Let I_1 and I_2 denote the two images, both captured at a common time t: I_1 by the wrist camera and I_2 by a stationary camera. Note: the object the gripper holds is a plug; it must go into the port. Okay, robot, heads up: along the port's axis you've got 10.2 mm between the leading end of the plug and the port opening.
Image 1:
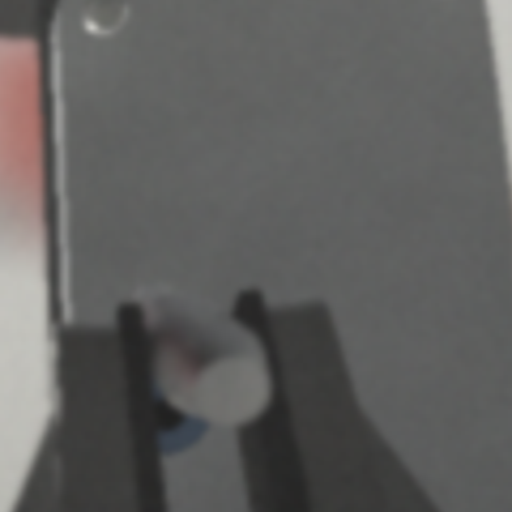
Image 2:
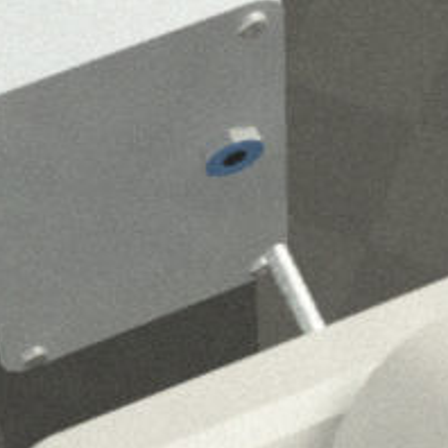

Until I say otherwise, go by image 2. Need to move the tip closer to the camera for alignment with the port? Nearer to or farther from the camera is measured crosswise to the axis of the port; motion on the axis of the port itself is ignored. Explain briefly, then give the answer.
Image 2: tip at (273, 248), port at (234, 158)
Image 1: tip at (153, 300), port at (166, 414)
Let g be the gap along the axis, d the offset away from image 2's camera, and s the offset to the right in image 2
s ≈ -0.7 mm
In image 2 it looks 16.1 mm out along the axis: 0.9 g + 0.44 d = 16.1
In image 1 it looks -11.5 mm out along the axis: 0.3 g - 0.93 d - 0.23 s = -11.5
Solving: g = 10.2 mm, d = 15.8 mm
So: yes
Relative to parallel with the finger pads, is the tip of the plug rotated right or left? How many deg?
left, 1°
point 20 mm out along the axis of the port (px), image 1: (196, 465)
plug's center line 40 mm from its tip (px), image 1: (230, 389)
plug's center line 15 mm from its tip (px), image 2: (311, 324)
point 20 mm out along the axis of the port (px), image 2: (284, 261)
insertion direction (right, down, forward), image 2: [-0.43, -0.81, 0.41]
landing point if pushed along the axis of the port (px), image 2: (249, 197)
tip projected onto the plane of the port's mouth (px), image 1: (141, 287)
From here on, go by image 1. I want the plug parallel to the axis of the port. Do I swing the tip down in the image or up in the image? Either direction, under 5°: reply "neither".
neither
